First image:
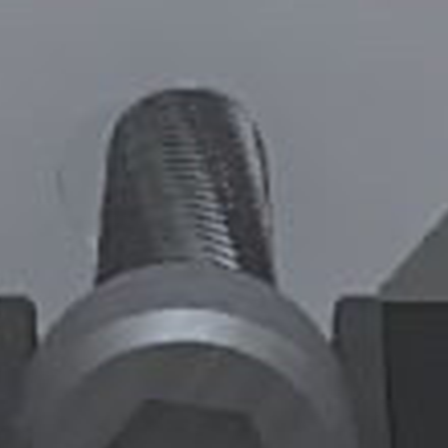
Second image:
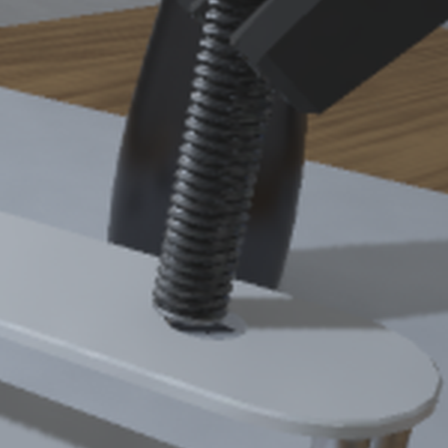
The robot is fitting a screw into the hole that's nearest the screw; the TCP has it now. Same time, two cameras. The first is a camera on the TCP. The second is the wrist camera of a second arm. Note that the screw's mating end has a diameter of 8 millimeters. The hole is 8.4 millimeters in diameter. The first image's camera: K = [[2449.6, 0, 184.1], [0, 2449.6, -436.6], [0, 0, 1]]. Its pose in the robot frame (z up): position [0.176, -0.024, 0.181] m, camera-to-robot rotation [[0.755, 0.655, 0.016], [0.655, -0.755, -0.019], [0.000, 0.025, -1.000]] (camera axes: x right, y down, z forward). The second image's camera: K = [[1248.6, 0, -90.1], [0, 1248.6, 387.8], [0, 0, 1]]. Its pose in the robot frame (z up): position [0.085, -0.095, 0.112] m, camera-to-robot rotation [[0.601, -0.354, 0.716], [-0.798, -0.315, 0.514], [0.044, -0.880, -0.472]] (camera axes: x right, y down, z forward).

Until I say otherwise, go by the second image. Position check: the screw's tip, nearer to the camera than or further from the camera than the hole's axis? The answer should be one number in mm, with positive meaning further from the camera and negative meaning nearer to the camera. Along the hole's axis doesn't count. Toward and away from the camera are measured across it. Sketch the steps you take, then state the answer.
The second image: tip at (188, 310), hole at (205, 321)
The first image: tip at (186, 156), hole at (142, 180)
Let g be the gap along the axis, d the offset away from the second image's camera, and s the offset to the right in the second image
s ≈ -1.9 mm
In the second image it looks 0.9 mm out along the axis: 0.92 g + 0.4 d = 0.9
In the first image it looks 2.1 mm across the axis (right is positive): 0.96 d - 0.27 s = 2.1
Solving: g = 0.3 mm, d = 1.7 mm
=> 1.7

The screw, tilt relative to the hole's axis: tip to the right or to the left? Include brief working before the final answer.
Tip at (188, 310)
30 mm back along its center line: (248, 15)
If it were straight, that would be at (237, 14)
The difference has a component of 11.5 px to the right
At about 11.11 px/mm, that's 11.5 / 11.11 = 1.0 mm
Its rear end leans asin(1.0 / 30) = 2° that way, so its tip points to the left
=> Left
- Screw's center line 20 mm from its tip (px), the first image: (185, 300)
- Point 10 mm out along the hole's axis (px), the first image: (138, 240)
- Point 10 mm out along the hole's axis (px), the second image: (221, 229)
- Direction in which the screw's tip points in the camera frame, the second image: [-0.08, 0.88, 0.47]
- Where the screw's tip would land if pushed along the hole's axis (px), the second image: (188, 312)
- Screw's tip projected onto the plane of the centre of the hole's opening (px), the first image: (186, 155)

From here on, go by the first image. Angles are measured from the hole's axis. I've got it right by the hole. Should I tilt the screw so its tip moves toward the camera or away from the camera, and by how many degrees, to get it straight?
Tip away from the camera, 2°

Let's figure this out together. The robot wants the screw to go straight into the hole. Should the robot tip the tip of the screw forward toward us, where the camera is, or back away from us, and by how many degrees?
Back away from us, 2 degrees.
